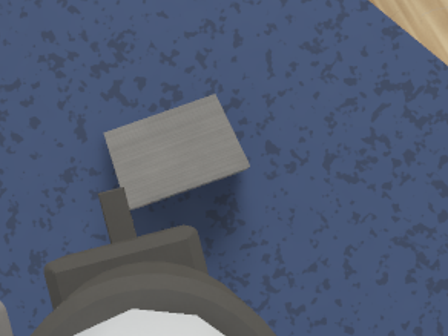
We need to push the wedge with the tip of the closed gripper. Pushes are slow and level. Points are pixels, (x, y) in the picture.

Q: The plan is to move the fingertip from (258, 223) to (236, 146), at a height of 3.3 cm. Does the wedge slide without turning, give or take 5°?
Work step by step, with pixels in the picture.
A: In the picture, it goes mostly up.
The center of mass is at (177, 162).
The push's line passes right of the center of mass.
Pushing up, right of the center of mass, turns it counterclockwise.
Answer: No.
